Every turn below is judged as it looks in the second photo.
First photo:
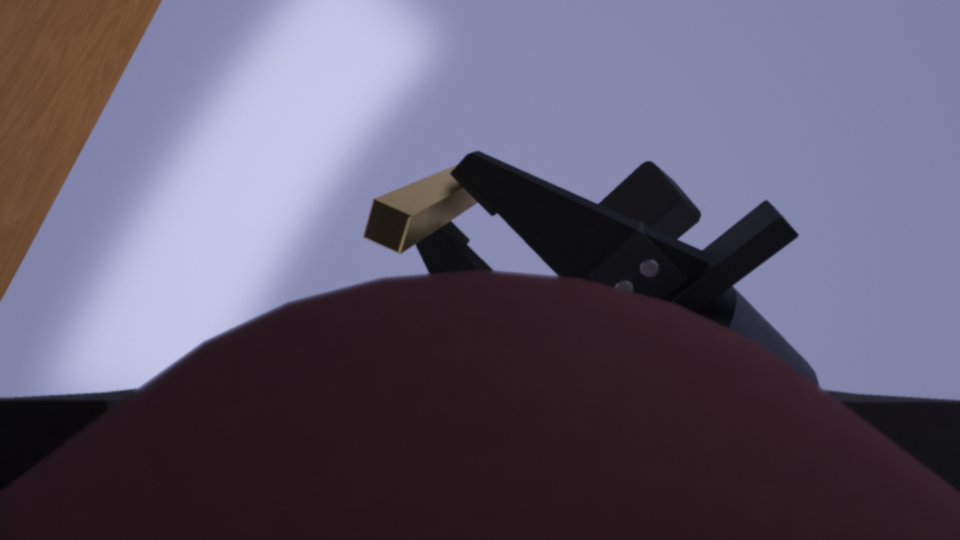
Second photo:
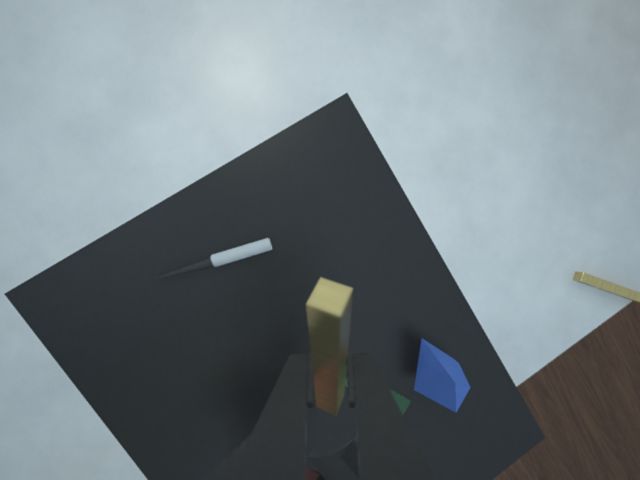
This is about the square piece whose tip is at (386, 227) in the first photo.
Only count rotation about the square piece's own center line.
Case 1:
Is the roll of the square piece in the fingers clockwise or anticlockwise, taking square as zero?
Clockwise

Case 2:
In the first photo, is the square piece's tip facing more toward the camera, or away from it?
Toward

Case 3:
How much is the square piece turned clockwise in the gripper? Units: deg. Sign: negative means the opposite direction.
23
